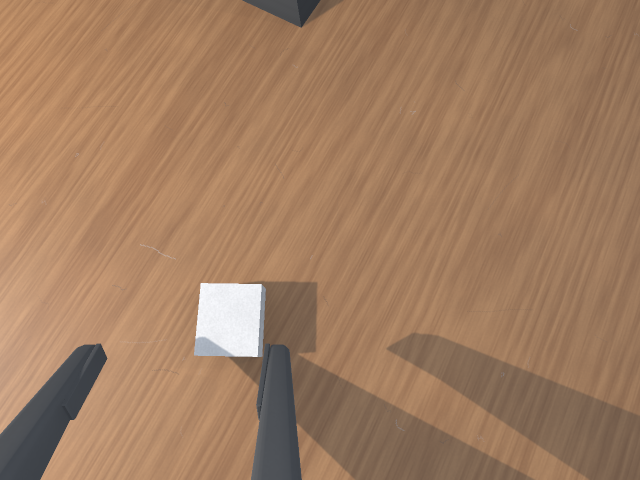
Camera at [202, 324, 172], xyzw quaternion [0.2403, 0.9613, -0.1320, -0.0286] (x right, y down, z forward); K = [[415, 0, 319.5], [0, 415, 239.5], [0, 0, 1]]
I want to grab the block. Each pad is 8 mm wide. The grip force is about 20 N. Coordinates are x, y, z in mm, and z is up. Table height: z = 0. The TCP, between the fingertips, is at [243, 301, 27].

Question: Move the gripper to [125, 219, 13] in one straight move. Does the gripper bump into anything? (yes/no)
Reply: no

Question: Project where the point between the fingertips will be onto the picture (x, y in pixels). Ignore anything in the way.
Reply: [364, 59]

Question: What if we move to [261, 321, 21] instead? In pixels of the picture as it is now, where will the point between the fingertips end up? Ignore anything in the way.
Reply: [164, 431]

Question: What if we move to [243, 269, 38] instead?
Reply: [136, 262]
